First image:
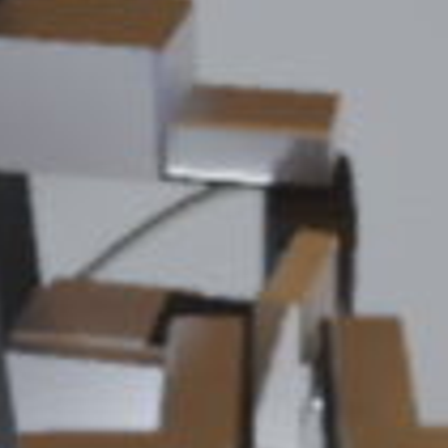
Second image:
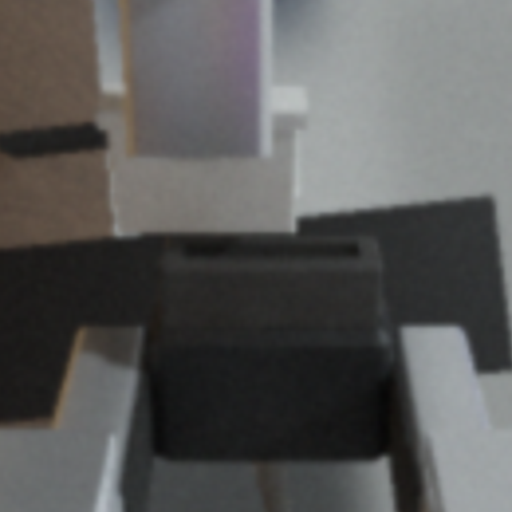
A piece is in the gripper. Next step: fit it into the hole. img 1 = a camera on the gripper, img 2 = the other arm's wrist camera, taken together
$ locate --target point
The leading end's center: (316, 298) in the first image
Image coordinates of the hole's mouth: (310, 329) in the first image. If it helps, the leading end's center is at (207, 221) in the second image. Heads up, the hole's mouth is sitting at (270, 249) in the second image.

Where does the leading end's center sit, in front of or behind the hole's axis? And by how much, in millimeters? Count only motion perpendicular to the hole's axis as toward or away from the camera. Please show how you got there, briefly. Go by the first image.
The first image: leading end at (316, 298), hole at (310, 329)
The second image: leading end at (207, 221), hole at (270, 249)
Let g be the gap along the axis, d the offset away from the first image's camera, and s the offset to the right in the first image
s ≈ 1.0 mm
In the first image it looks -3.6 mm out along the axis: 0.6 g + 0.8 d = -3.6
In the second image it looks 3.0 mm out along the axis: 0.92 g + 0.02 d + 0.38 s = 3.0
Solving: g = 3.0 mm, d = -6.7 mm
Answer: 6.7 mm in front
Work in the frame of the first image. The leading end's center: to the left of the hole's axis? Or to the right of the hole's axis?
right
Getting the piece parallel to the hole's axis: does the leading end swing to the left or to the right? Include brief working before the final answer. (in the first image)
Leading end at (316, 298)
10 mm back along its center line: (292, 348)
If it were straight, that would be at (319, 350)
The difference has a component of 27.6 px to the left
At about 9.01 px/mm, that's 27.6 / 9.01 = 3.1 mm
Its rear end leans asin(3.1 / 10) = 18° that way, so its leading end points to the right
Answer: left
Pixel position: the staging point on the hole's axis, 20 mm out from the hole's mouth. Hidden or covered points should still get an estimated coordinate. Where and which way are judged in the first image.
(315, 439)
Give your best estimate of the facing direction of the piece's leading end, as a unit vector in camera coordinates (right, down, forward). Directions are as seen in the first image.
[0.30, -0.48, 0.83]
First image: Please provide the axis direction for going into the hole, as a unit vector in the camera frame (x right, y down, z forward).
[-0.01, -0.50, 0.87]
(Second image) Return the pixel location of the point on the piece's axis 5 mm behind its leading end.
(206, 185)
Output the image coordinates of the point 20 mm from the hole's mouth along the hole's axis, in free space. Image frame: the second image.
(270, 69)
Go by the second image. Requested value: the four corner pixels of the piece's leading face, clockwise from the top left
(122, 208), (294, 209), (295, 235), (117, 234)
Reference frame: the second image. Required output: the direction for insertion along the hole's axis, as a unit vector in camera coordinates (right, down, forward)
[0.00, 0.94, 0.35]
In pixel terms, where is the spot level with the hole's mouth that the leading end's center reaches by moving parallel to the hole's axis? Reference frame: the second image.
(208, 247)
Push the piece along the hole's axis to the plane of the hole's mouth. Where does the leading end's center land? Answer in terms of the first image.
(315, 284)
